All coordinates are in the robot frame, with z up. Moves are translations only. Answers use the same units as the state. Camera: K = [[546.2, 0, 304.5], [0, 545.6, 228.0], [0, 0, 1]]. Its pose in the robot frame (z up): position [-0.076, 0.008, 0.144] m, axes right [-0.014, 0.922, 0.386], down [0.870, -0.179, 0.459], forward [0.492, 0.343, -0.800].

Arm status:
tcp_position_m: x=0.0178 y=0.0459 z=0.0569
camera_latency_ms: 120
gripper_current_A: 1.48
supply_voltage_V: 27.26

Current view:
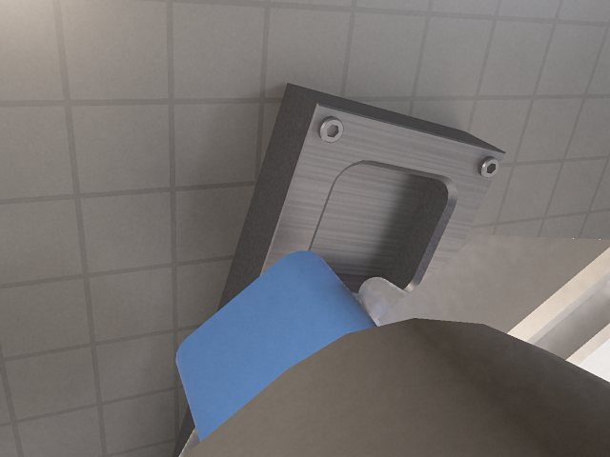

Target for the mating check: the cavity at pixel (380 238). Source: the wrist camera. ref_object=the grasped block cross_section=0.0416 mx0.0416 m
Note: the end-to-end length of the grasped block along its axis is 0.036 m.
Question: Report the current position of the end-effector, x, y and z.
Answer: x=0.0178 y=0.0459 z=0.0569
